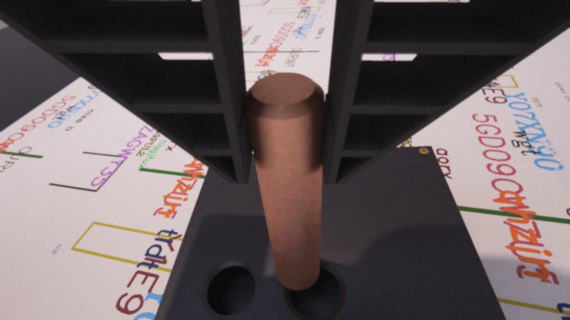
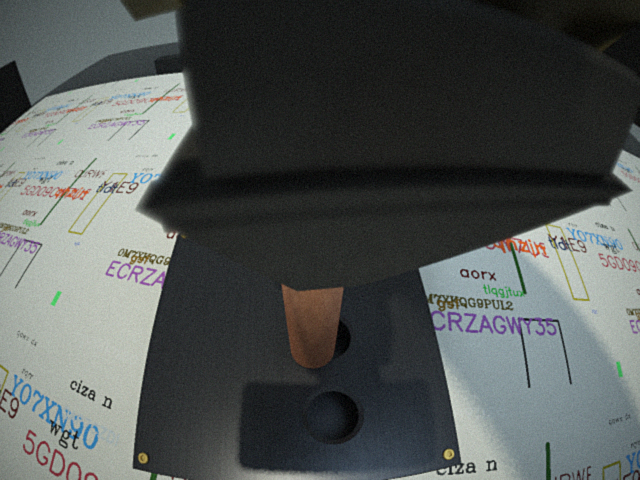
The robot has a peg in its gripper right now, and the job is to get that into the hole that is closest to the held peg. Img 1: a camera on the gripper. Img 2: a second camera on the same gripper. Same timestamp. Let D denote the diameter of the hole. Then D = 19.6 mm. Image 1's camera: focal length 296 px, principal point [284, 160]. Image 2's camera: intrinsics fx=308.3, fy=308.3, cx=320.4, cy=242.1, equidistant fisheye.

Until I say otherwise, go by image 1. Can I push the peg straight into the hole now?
Not yet. Tilt the peg's back end 3° left, pivoting on its tip. Move the peg 5.2 mm right and 7.7 mm closer to the camera. Then push it straight in.
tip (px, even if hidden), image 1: [297, 270]
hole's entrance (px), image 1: [314, 289]
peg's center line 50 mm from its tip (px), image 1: [291, 187]
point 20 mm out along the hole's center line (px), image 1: [311, 264]
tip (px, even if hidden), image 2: [312, 350]
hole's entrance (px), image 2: [327, 336]
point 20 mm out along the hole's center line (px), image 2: [330, 315]
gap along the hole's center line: 1.7 mm
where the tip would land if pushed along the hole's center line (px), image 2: [312, 351]
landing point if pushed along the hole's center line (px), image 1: [298, 272]
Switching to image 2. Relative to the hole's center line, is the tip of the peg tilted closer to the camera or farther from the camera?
closer
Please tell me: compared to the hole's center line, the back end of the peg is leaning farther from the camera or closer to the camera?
farther
